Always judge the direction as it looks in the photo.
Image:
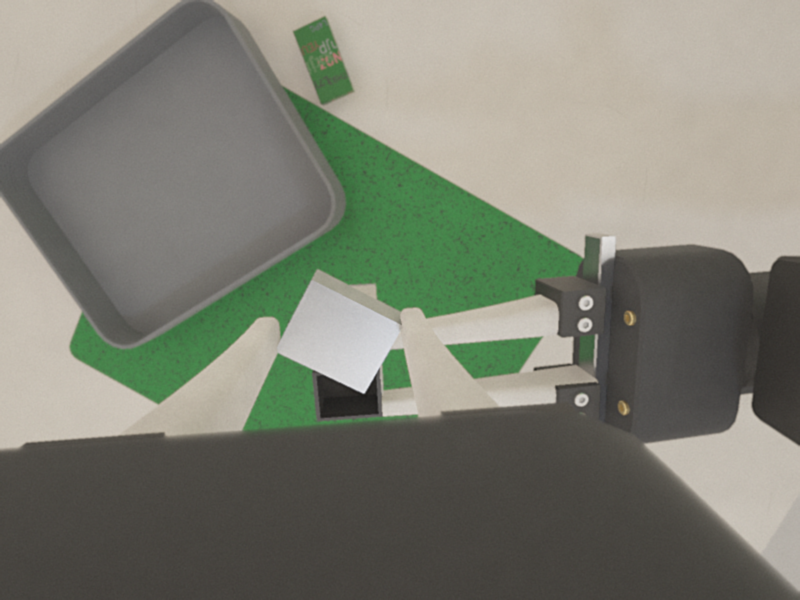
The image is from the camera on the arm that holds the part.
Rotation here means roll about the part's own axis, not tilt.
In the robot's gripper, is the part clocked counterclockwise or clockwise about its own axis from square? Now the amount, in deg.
32° clockwise
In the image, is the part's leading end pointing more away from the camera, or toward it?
away
